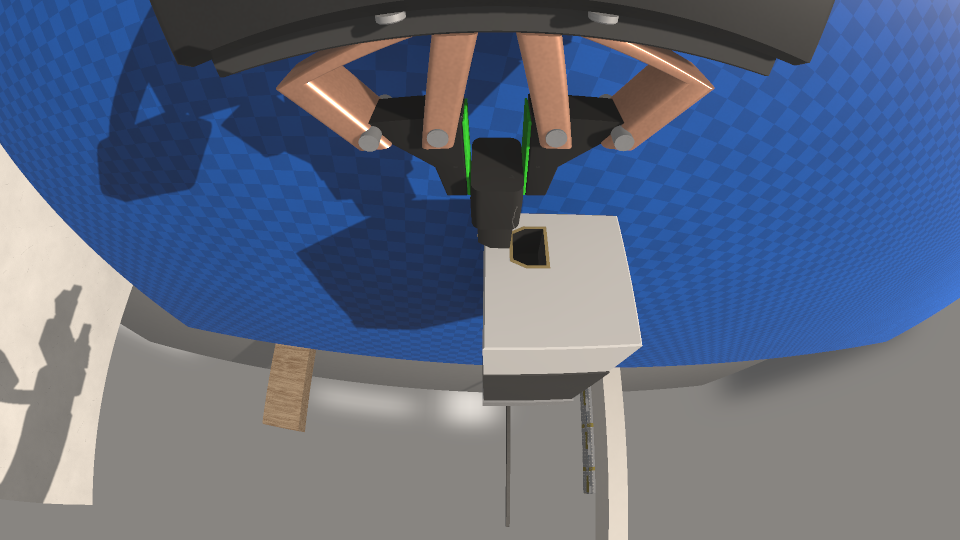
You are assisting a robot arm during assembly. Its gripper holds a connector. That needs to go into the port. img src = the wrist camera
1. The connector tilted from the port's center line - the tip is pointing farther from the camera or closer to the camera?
Farther
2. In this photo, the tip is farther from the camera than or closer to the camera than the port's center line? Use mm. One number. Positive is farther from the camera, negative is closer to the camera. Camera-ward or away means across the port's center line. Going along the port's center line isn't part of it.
+3.1
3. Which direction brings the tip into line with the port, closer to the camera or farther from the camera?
Closer
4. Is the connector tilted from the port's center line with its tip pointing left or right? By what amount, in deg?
1 degree left
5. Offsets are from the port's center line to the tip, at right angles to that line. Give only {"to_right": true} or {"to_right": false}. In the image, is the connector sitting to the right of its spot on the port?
{"to_right": false}
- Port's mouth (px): (528, 246)
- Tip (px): (493, 230)
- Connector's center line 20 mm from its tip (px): (495, 193)
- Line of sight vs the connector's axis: 30 degrees
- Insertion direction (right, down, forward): [0.02, 0.49, 0.87]
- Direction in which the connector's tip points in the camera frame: [0.01, 0.40, 0.91]
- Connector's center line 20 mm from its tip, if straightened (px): (494, 188)
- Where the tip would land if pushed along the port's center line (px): (493, 235)
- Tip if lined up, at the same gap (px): (529, 241)
